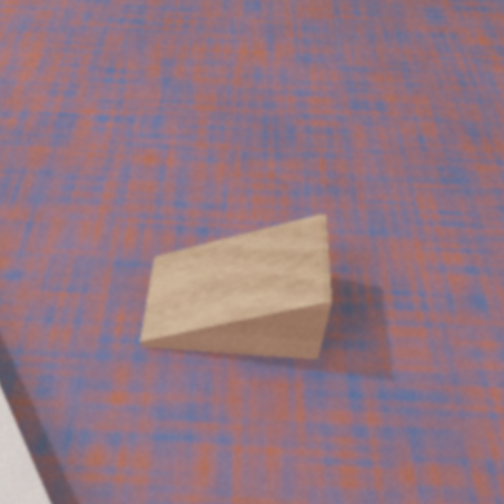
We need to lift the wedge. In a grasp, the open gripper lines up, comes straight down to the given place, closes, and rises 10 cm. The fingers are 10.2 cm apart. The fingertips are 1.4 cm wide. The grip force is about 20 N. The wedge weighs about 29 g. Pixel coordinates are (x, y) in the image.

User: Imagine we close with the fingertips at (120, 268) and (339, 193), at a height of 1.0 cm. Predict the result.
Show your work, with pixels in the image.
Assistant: Way in: clear.
The fingers overlap it by 0.4 cm from their tips.
They meet a corner or a slope.
That's too steep for friction to hold.
Answer: It slips out of the fingers as they lift.
